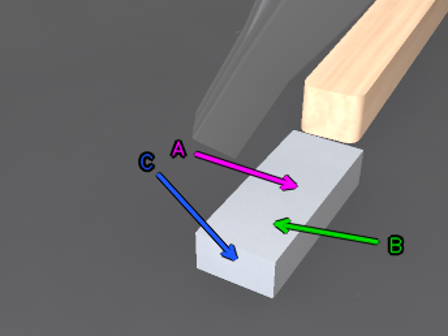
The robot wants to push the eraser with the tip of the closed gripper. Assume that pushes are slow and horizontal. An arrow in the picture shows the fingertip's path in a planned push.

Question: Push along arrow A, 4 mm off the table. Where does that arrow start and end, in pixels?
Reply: From (196, 154) to (294, 185)

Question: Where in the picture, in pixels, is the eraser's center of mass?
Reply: (284, 206)

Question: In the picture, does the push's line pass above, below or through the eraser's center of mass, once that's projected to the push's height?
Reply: Above it

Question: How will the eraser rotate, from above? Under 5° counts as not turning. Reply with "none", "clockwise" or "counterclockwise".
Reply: clockwise
